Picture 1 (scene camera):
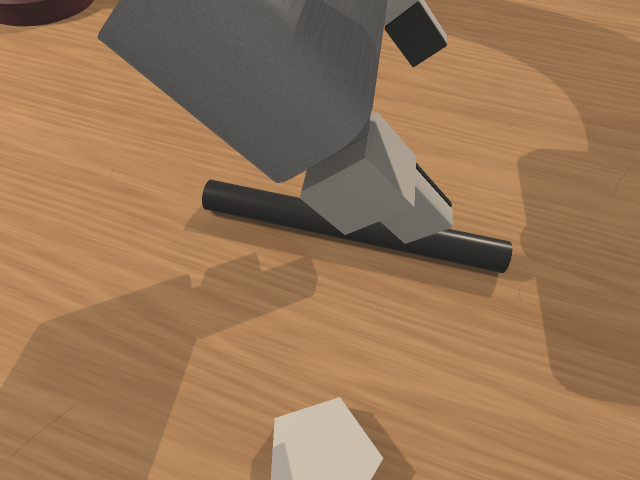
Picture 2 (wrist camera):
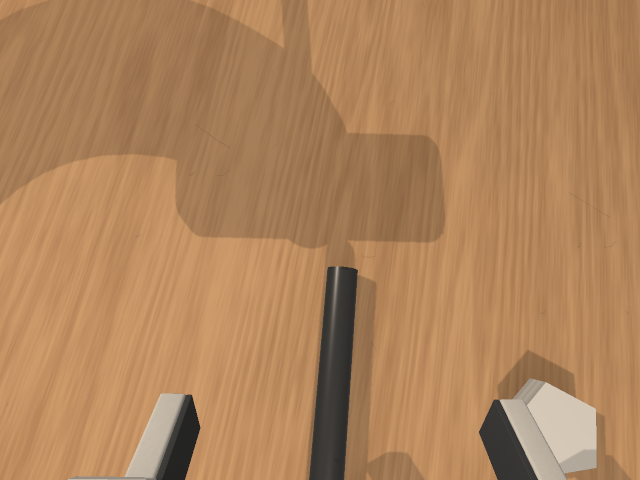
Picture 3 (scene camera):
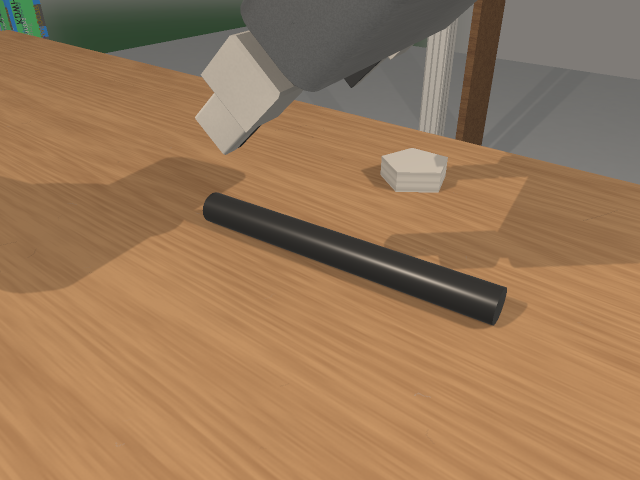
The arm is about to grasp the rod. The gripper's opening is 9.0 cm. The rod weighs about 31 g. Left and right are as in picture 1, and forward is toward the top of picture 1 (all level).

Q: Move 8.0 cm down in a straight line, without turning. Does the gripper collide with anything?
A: Yes.
